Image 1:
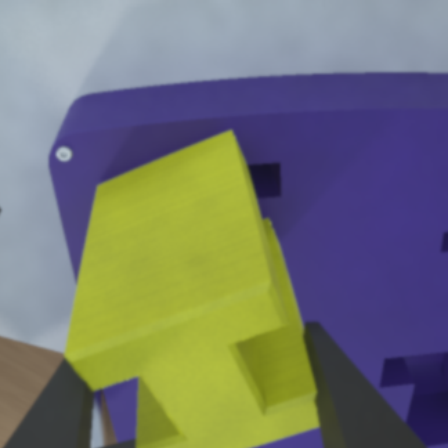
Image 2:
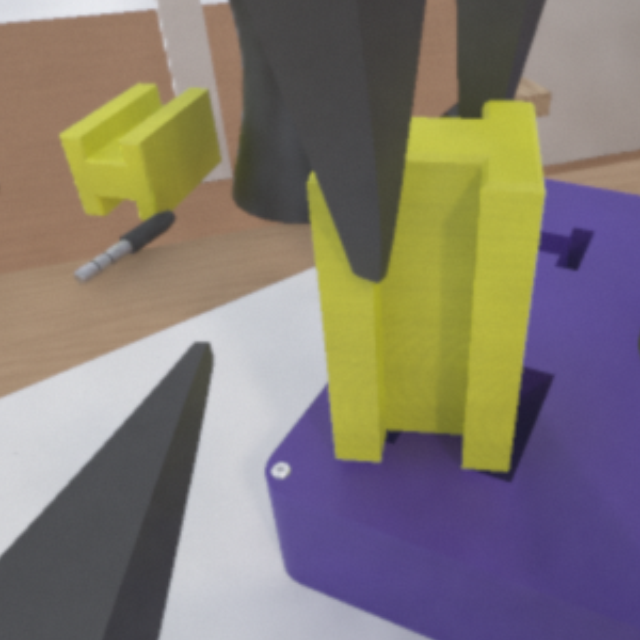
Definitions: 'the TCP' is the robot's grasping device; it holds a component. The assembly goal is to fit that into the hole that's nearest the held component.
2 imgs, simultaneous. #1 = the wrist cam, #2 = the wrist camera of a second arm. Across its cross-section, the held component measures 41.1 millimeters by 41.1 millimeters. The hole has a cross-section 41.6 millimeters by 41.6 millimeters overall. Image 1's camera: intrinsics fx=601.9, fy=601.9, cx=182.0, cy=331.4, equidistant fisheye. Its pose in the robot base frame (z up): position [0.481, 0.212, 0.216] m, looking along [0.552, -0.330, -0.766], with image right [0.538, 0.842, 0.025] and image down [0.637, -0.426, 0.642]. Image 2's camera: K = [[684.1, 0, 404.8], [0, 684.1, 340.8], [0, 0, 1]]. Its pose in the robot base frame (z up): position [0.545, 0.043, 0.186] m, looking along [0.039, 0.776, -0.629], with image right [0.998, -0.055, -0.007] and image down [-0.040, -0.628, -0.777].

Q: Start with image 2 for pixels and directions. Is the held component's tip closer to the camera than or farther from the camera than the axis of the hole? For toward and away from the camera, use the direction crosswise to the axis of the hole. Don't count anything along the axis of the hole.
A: Closer
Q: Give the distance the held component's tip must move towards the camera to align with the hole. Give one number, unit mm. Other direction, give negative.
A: -3.3
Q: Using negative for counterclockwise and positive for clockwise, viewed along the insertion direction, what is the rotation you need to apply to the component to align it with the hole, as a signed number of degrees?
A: +18°
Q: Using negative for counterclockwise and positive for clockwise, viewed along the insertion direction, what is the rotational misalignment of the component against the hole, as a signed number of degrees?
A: -18°
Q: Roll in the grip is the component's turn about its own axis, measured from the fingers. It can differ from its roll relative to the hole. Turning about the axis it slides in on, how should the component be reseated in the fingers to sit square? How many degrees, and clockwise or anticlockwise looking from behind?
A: 22 degrees clockwise
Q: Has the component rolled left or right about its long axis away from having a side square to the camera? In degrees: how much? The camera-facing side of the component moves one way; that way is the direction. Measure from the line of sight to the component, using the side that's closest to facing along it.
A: 4° left
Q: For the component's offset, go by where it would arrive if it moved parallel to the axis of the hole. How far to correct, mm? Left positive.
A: -8.2 mm
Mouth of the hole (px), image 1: (213, 230)
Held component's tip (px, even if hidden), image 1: (191, 213)
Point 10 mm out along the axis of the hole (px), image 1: (215, 247)
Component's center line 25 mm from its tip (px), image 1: (195, 259)
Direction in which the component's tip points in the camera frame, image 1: [-0.03, -0.64, 0.77]
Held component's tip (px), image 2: (427, 407)
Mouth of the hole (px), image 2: (458, 401)
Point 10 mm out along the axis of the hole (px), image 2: (460, 373)
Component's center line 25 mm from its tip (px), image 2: (428, 333)
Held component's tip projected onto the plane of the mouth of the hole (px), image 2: (427, 409)
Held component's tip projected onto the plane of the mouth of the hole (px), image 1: (191, 213)
